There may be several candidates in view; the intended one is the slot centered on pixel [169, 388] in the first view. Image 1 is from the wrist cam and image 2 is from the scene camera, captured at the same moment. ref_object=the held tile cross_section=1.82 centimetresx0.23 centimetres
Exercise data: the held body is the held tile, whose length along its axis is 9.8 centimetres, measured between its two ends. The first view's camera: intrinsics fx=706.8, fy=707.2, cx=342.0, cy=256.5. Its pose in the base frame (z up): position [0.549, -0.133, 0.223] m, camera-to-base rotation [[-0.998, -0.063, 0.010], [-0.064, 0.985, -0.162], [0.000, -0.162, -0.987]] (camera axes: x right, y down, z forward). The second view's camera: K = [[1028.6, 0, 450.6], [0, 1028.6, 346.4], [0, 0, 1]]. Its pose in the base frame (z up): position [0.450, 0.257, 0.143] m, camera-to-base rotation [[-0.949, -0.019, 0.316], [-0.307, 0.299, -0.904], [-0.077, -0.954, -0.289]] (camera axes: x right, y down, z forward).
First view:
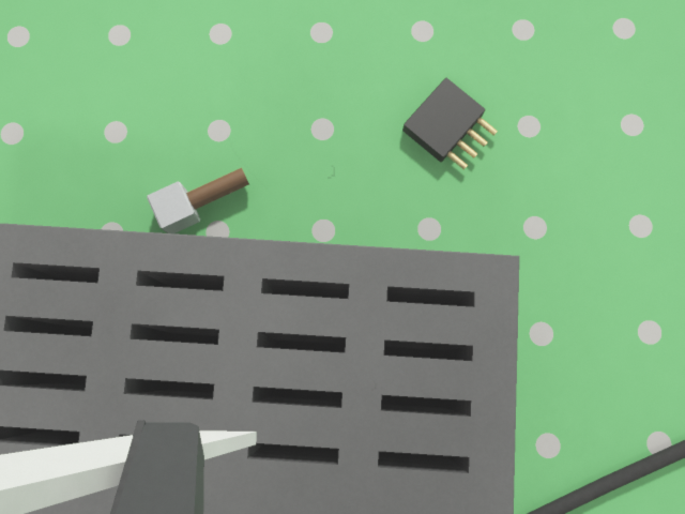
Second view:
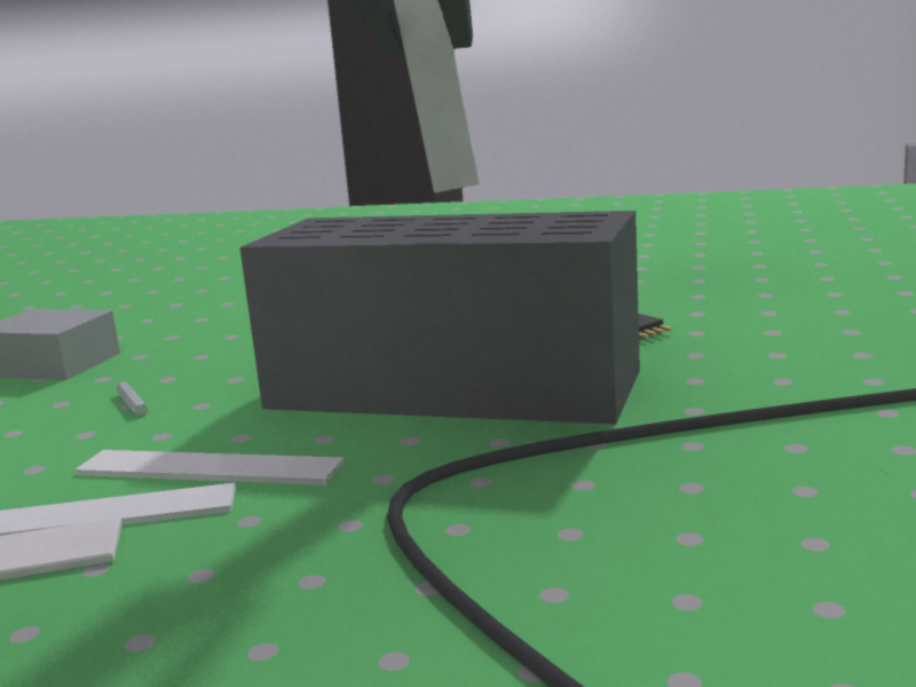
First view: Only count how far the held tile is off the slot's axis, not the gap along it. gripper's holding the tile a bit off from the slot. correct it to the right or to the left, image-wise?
to the left

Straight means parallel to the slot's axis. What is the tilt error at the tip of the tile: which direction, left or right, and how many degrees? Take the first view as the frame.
Right, 7.8°

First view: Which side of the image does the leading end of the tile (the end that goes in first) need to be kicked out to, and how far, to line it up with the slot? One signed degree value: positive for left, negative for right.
7.8°

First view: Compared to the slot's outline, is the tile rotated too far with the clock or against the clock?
against

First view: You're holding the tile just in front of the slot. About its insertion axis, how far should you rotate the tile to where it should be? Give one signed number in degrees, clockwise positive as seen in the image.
+3.7°

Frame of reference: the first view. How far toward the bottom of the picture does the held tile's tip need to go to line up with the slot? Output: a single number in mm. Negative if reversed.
-9

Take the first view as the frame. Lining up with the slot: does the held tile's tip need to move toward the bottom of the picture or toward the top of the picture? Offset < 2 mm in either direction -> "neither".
up

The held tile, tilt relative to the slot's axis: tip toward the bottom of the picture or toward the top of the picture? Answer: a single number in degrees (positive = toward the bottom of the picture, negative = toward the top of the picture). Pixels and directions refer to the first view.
1.2

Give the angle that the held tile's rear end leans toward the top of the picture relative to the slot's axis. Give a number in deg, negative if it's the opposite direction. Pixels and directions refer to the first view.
1.2
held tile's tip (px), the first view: (209, 437)
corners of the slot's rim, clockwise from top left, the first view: (125, 378), (214, 383), (213, 399), (123, 394)
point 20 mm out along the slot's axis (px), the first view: (143, 391)
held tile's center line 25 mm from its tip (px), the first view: (157, 448)
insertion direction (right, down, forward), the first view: [0.00, 0.16, 0.99]
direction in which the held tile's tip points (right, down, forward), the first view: [0.14, 0.18, 0.97]
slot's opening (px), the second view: (436, 229)
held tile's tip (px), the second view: (457, 188)
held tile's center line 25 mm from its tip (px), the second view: (444, 123)
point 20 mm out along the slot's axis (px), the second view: (432, 179)
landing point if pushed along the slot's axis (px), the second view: (460, 233)
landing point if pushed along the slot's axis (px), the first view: (224, 430)
